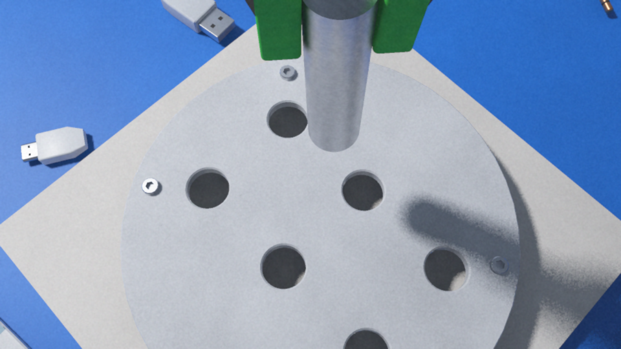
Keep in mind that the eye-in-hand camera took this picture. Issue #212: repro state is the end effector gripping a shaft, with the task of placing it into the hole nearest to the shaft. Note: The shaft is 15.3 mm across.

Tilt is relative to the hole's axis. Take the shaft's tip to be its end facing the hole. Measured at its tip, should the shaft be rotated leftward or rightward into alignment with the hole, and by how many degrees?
Leftward, 2°
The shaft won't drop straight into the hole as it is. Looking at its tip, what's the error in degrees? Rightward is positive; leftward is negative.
+2°
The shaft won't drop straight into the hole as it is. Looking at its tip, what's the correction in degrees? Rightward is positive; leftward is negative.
-2°
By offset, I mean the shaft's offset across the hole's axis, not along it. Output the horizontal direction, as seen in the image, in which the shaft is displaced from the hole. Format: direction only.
left
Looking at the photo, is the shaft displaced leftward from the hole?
Yes
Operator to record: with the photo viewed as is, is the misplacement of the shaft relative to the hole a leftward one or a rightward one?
Leftward
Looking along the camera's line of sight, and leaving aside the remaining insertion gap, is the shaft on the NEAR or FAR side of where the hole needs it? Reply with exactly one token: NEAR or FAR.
FAR
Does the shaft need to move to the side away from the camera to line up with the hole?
No
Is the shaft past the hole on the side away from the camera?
Yes
